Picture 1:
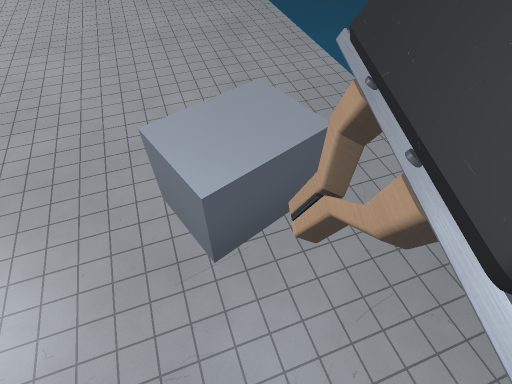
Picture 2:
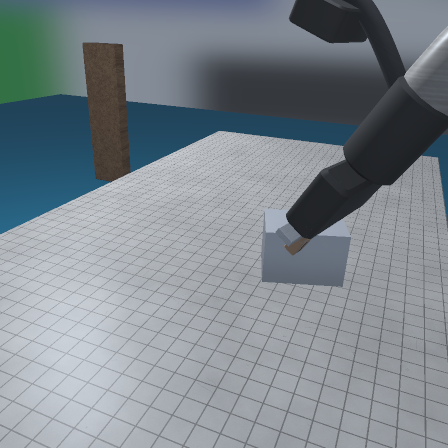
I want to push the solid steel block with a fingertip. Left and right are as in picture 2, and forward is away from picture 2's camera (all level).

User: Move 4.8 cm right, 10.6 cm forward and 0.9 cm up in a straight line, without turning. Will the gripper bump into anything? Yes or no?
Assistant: No
